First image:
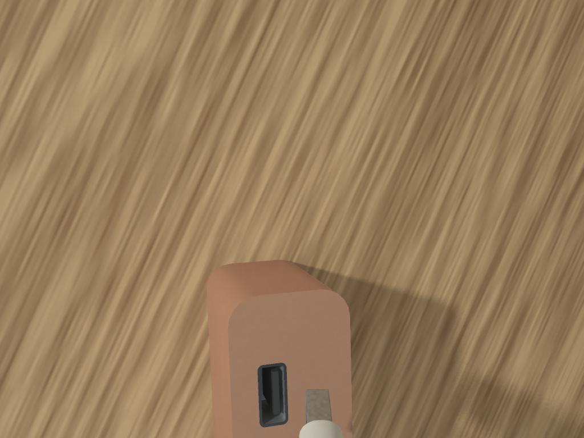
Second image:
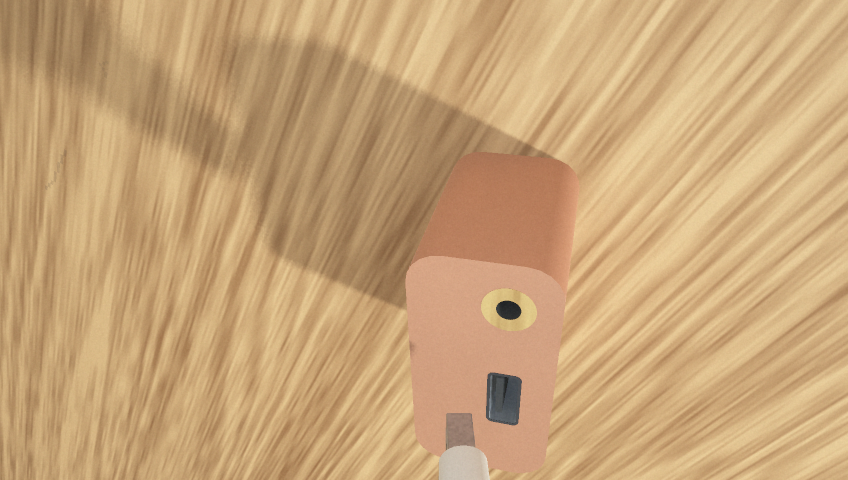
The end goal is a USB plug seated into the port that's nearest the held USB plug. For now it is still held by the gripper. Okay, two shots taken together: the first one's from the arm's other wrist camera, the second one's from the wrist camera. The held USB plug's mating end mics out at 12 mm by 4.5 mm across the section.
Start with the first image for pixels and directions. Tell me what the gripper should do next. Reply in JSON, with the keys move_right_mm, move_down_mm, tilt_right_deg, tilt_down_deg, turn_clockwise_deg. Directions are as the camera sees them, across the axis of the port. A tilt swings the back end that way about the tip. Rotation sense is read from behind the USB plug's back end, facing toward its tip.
{"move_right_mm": -6.3, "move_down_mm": 0.2, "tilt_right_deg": 14, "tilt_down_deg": -15, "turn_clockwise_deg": 0}
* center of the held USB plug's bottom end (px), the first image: (316, 413)
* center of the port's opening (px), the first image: (273, 395)
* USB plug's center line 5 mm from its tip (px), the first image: (318, 431)
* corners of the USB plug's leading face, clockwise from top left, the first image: (305, 388), (328, 388), (327, 437), (305, 437)
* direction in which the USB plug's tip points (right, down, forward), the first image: [0.00, -0.36, 0.93]
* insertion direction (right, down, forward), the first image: [-0.25, -0.10, 0.96]
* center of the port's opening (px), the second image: (503, 399)
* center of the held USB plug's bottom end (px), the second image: (458, 440)
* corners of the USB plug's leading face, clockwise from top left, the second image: (445, 412), (471, 412), (470, 467), (445, 467)
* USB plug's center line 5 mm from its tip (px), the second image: (459, 459)
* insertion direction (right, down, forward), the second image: [0.25, -0.57, 0.78]
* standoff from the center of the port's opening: 10.9 mm
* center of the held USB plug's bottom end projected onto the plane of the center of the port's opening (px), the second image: (470, 393)
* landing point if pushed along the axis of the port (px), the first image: (301, 391)
